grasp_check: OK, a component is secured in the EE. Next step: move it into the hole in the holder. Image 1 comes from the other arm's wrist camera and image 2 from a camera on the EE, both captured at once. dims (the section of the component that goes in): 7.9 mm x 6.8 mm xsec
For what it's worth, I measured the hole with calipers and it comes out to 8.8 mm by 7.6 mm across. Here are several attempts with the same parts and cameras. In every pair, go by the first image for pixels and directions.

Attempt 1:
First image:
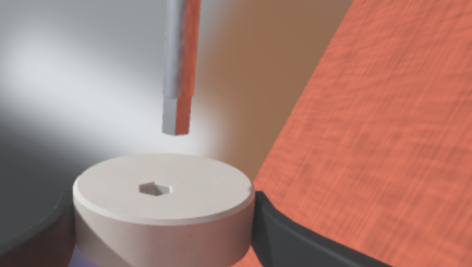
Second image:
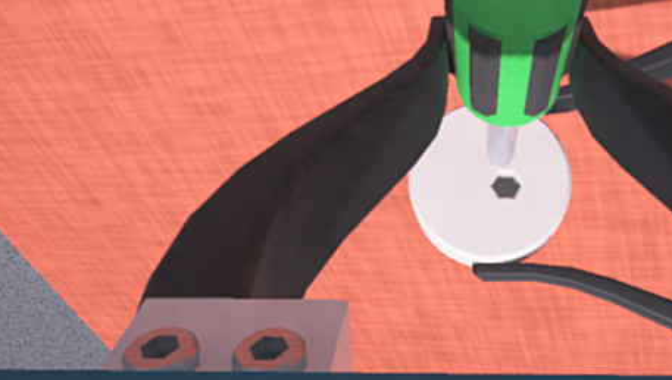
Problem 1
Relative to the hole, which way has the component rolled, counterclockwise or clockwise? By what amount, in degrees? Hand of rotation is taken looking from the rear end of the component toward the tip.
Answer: 7.2° clockwise

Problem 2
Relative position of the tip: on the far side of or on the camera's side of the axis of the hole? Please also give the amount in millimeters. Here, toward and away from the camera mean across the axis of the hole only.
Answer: 2.4 mm to the far side

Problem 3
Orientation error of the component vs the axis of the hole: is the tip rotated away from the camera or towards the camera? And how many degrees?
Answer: 0.1° away
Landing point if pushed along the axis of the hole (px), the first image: (174, 185)

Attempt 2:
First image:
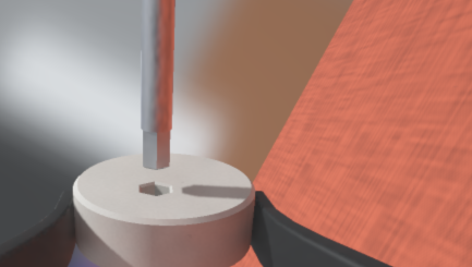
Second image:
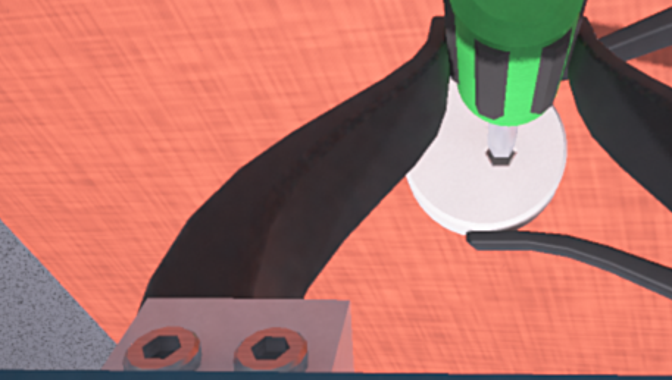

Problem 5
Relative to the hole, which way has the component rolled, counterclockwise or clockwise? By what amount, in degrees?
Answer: 0.0°

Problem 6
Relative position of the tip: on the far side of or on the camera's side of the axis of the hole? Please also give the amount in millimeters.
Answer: 0.0 mm

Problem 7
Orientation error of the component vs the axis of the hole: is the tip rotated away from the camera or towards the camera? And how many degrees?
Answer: 0.0°
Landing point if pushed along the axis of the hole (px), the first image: (155, 188)

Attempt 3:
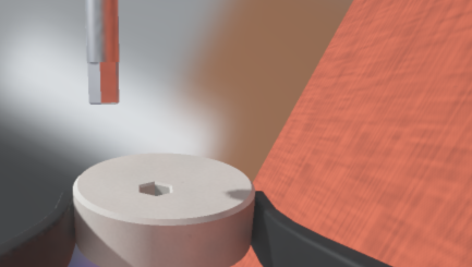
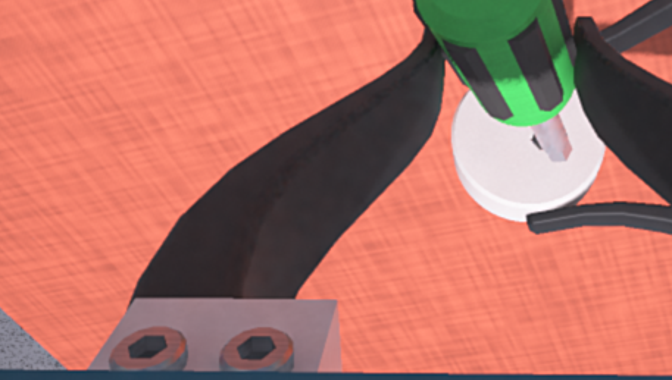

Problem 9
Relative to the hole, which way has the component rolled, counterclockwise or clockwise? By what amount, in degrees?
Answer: 9.0° clockwise

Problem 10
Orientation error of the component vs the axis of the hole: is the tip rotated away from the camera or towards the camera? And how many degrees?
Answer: 12.6° towards
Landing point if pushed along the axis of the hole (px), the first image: (106, 188)

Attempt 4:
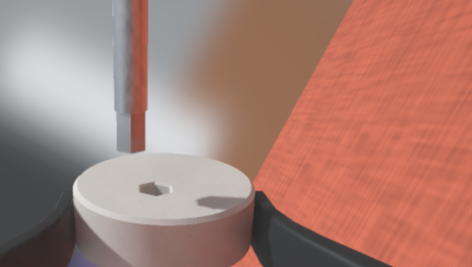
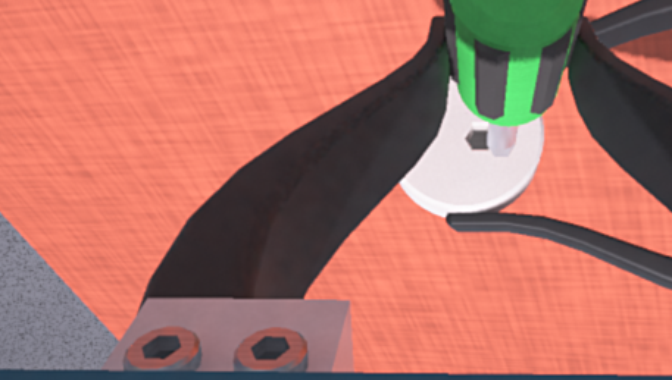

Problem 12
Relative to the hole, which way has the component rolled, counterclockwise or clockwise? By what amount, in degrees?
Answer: 0.0°

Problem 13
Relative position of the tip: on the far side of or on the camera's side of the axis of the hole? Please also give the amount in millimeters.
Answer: 6.2 mm to the camera's side

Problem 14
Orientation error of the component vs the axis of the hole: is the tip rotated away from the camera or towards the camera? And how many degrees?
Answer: 0.0°
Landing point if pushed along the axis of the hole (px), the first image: (131, 197)

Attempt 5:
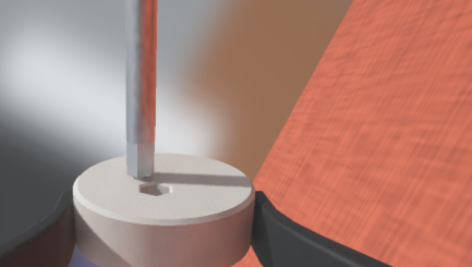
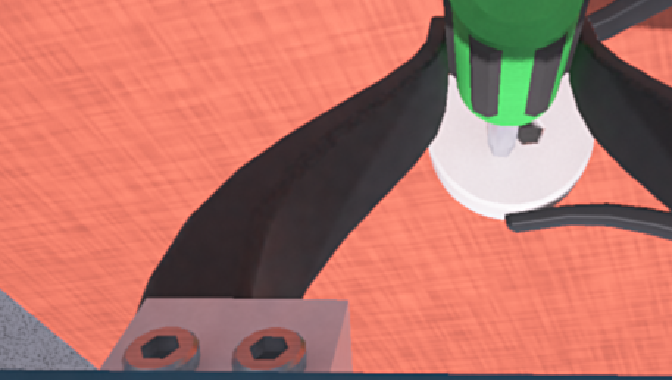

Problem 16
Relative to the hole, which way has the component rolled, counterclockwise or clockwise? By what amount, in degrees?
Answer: 14.1° clockwise

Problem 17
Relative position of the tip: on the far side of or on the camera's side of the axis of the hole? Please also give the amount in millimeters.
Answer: 8.4 mm to the far side

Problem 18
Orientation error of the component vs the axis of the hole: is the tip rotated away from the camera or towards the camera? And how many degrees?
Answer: 0.0°
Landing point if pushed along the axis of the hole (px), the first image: (140, 176)
